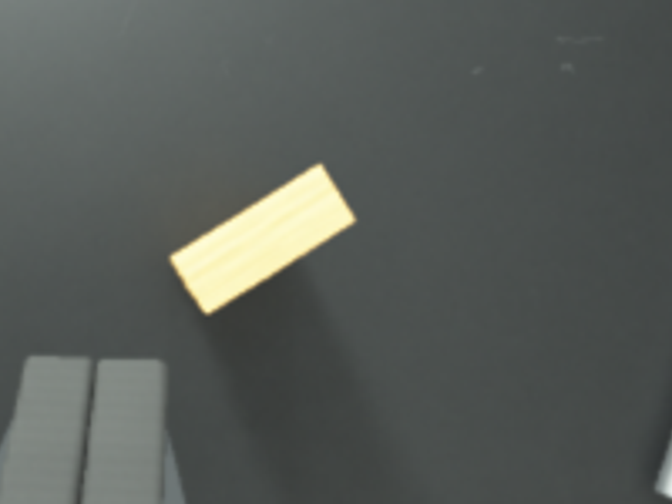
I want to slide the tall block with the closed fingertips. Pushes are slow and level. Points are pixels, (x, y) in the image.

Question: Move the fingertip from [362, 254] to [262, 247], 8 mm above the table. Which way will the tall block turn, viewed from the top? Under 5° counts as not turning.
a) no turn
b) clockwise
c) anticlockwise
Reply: c
